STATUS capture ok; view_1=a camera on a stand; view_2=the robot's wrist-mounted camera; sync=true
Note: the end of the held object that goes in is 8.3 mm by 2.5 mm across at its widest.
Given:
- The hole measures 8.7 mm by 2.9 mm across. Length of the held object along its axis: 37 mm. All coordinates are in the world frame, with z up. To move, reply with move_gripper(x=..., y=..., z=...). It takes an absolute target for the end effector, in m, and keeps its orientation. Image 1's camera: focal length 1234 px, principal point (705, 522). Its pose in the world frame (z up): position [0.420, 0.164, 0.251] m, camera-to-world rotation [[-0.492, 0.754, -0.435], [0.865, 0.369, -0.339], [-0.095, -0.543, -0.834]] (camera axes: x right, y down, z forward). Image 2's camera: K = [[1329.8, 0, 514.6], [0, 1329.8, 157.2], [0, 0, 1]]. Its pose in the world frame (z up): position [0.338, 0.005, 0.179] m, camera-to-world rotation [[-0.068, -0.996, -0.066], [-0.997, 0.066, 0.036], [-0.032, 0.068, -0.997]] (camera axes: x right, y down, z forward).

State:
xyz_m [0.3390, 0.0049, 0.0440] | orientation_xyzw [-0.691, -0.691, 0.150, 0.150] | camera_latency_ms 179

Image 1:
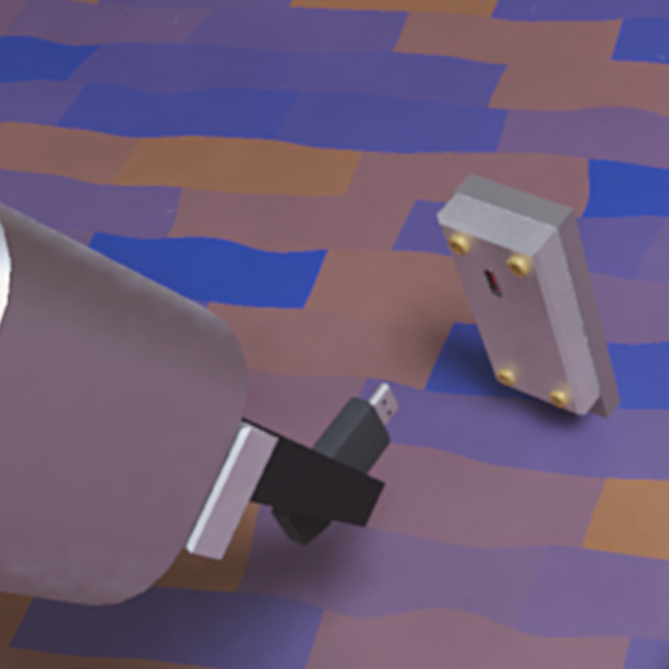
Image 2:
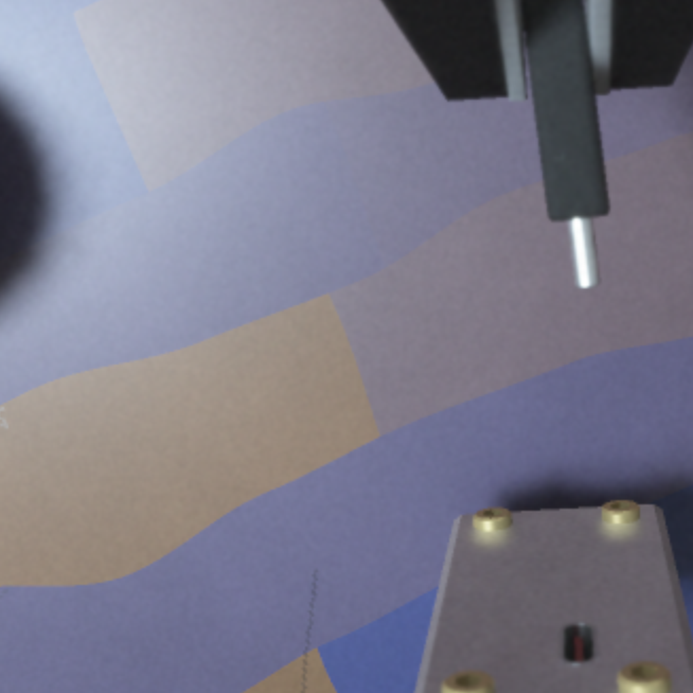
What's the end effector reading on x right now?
0.3390 m

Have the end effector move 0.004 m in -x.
move_gripper(x=0.3350, y=0.0049, z=0.0440)

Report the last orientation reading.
[-0.691, -0.691, 0.150, 0.150]

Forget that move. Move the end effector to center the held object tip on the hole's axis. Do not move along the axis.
move_gripper(x=0.3390, y=0.0081, z=0.0461)
